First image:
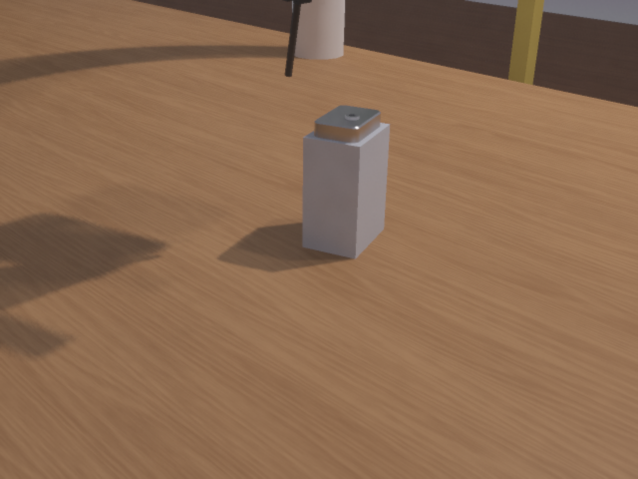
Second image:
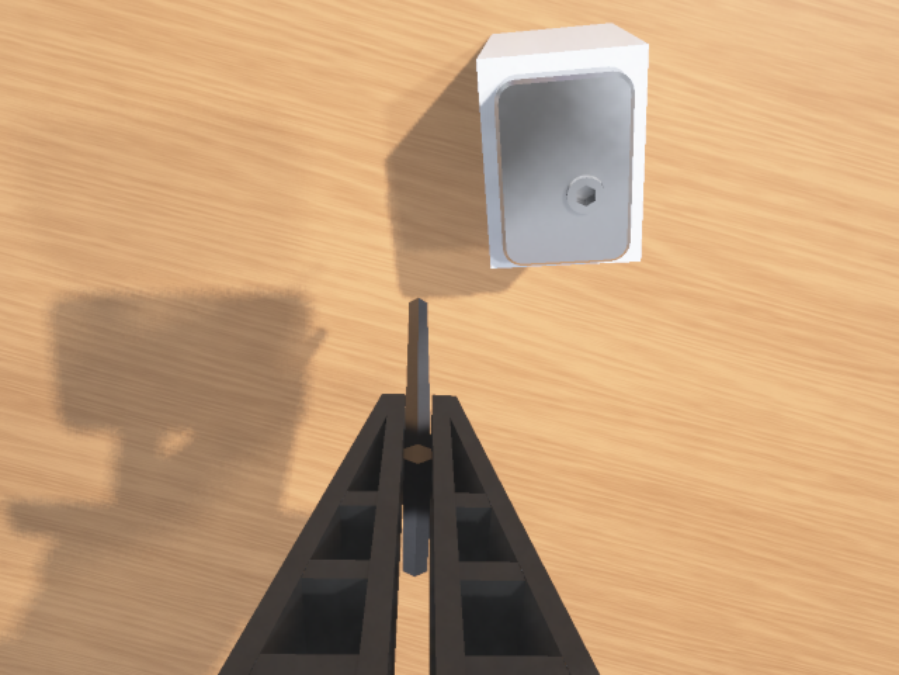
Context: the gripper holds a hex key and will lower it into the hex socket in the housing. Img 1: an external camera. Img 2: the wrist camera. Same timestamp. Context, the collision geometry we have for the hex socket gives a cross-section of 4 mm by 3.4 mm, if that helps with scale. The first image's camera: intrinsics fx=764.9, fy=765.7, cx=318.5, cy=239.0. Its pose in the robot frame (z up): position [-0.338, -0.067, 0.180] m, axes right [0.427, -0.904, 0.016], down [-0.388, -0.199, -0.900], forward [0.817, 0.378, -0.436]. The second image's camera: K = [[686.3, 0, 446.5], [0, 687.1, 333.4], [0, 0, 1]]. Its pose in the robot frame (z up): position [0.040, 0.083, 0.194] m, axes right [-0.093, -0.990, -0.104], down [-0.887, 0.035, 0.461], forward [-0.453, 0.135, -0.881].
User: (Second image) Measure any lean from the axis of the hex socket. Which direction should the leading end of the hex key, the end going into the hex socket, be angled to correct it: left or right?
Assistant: right
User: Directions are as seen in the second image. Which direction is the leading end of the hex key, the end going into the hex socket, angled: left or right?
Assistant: left
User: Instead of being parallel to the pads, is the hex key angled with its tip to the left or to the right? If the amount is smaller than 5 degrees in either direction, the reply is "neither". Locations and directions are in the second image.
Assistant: neither
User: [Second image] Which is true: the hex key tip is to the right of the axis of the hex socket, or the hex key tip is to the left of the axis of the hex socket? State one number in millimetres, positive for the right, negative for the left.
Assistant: -27.8
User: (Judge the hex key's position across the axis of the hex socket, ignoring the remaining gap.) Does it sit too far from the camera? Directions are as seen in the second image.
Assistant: Yes.
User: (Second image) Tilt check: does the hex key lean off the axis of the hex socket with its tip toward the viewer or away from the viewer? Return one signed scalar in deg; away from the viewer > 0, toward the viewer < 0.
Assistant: 1
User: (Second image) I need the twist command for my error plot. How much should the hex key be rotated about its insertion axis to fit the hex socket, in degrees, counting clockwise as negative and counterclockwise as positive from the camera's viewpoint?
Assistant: 8°
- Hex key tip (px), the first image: (288, 76)
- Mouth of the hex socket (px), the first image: (352, 115)
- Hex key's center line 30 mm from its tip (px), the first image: (295, 14)
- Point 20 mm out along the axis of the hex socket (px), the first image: (353, 75)
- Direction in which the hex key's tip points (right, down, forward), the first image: [-0.14, 0.86, 0.49]
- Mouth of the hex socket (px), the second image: (585, 195)
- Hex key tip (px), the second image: (418, 306)
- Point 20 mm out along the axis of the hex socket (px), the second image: (595, 232)
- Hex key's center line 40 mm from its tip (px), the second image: (417, 446)
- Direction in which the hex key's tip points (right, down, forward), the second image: [-0.04, -0.45, 0.89]
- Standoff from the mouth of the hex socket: 18.7 mm
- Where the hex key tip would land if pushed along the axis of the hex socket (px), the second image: (431, 266)
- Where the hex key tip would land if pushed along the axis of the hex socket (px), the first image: (288, 113)
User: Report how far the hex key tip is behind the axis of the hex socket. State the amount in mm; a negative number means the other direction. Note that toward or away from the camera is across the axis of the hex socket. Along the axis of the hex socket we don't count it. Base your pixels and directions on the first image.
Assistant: 1.5
